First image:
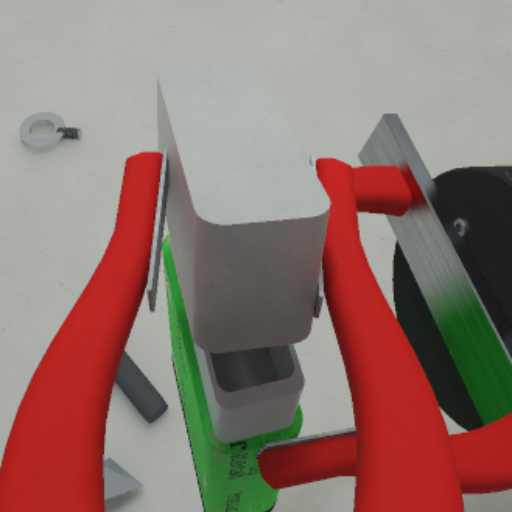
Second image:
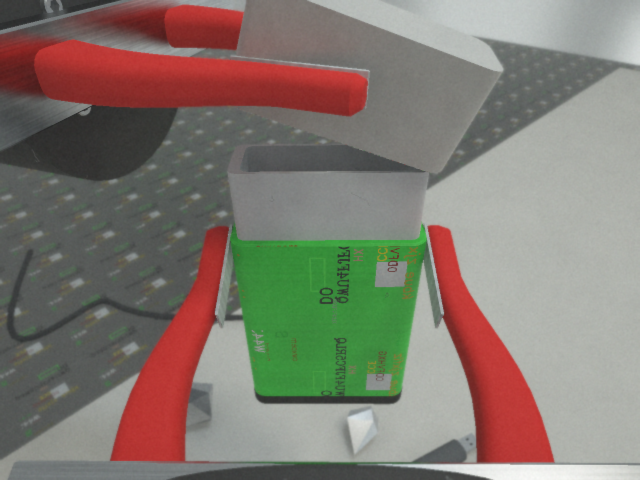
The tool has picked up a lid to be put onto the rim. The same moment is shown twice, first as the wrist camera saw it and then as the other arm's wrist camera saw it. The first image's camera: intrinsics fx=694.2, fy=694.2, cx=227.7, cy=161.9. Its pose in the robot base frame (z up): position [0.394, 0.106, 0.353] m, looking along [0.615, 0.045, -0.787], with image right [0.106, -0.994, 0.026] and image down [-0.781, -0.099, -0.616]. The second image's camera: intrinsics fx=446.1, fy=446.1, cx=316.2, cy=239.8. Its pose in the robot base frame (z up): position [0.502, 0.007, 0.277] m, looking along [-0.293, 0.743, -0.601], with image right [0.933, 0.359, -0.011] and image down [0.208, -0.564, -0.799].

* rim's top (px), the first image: [229, 280]
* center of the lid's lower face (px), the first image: [224, 244]
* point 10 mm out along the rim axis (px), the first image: [230, 256]
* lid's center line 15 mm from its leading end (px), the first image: [228, 183]
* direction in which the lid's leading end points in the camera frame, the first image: [-0.05, 0.84, 0.54]
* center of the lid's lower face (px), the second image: [339, 122]
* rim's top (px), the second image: [327, 157]
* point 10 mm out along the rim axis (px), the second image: [327, 121]
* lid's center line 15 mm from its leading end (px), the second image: [361, 66]
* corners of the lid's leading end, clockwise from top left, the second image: [242, 69], [434, 136], [443, 178], [223, 104]
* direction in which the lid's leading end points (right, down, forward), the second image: [-0.31, 0.69, 0.65]
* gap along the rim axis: 9.7 mm
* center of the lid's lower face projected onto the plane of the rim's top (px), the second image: [339, 156]
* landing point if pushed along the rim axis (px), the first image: [223, 268]
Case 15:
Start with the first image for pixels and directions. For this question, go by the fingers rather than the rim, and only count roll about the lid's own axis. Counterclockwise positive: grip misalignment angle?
+13.2°
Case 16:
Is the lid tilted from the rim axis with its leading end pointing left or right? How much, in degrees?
0.4° left
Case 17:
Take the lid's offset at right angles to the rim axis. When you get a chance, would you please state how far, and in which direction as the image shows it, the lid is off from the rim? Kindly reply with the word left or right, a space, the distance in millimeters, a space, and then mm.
left 1.3 mm
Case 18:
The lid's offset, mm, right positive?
-1.3 mm
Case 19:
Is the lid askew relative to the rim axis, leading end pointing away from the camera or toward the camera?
toward
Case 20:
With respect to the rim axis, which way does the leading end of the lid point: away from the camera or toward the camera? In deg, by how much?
19.7° toward
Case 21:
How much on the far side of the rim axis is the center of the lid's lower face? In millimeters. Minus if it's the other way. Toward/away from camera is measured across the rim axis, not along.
2.8
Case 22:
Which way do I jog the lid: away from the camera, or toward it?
toward
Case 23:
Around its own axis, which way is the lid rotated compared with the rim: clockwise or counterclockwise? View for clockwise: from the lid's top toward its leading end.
clockwise
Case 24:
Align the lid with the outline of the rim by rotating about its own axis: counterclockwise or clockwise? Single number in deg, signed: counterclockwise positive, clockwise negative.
3.3
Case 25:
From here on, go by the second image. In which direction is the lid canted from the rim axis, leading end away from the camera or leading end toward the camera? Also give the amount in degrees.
5.8° away
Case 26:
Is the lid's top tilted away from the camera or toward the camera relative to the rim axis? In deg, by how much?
5.8° toward
